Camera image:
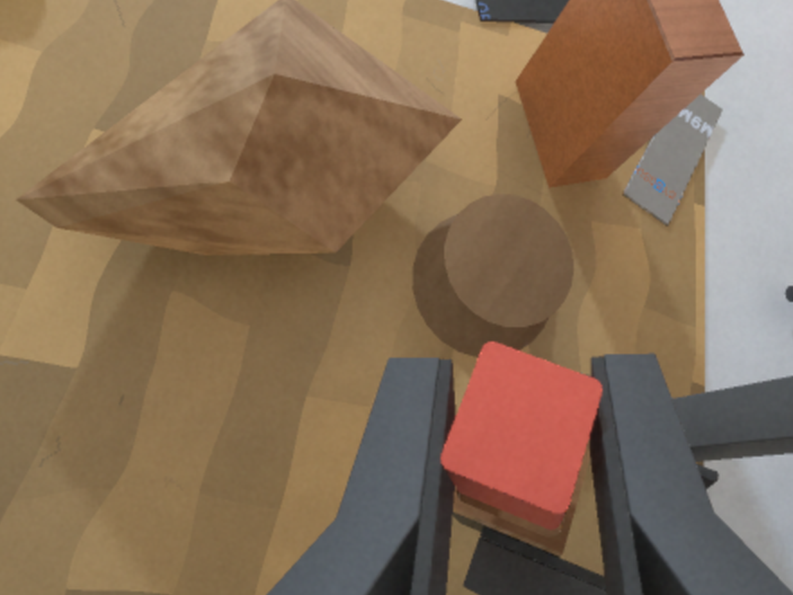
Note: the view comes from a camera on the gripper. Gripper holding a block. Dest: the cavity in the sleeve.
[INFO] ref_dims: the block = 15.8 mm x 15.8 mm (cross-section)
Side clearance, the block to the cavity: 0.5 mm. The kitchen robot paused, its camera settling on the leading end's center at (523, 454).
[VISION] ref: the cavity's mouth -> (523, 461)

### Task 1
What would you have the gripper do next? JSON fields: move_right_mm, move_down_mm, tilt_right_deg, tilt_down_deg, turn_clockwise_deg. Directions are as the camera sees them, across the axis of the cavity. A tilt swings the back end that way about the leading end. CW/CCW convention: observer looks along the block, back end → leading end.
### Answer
{"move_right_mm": 0.0, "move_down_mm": -0.1, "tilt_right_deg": 0, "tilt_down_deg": 0, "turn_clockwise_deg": 0}
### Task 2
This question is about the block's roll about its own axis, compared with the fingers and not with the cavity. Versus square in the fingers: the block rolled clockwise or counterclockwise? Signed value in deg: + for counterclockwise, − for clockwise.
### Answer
-21
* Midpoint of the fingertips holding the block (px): (522, 401)
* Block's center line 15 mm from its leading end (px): (523, 435)
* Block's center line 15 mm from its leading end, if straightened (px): (523, 436)
